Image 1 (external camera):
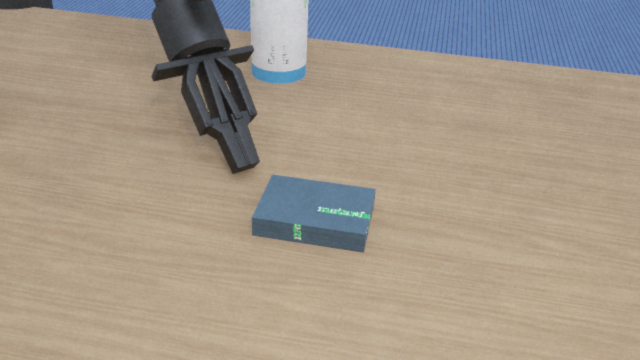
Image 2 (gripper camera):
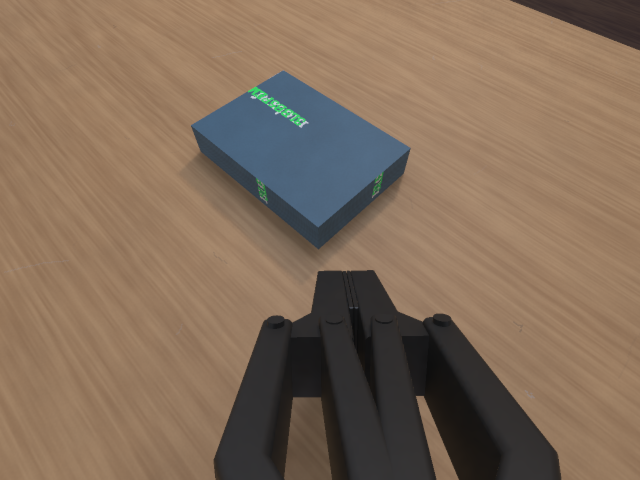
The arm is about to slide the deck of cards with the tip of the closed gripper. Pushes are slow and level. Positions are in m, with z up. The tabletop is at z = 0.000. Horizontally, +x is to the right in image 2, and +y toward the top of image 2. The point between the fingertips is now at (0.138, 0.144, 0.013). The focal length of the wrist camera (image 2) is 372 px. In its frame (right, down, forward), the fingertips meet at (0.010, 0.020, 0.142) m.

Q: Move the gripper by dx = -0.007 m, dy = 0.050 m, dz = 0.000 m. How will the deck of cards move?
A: It slides along with almost no turn.
